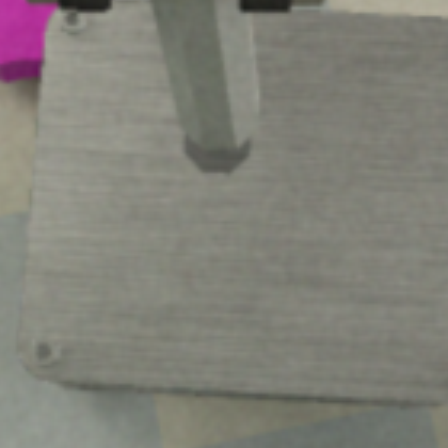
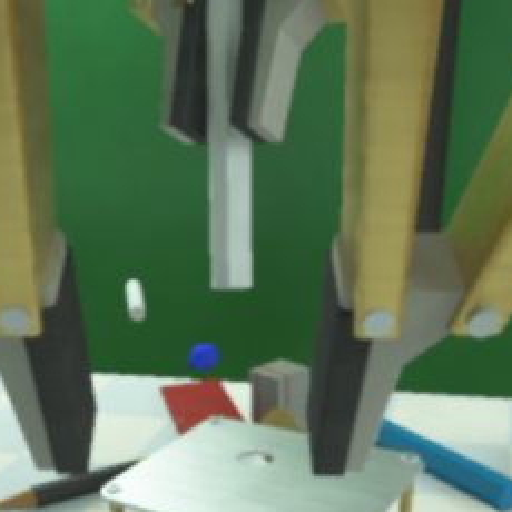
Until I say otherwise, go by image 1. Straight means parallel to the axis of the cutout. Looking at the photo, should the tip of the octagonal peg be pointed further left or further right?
It should be pointed further left.
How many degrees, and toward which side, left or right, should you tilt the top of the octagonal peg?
6 degrees, right
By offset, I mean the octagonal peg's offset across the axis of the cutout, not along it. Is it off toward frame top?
No
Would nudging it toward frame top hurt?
No
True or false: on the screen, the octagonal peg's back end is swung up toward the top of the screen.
True
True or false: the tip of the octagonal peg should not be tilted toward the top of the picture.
False
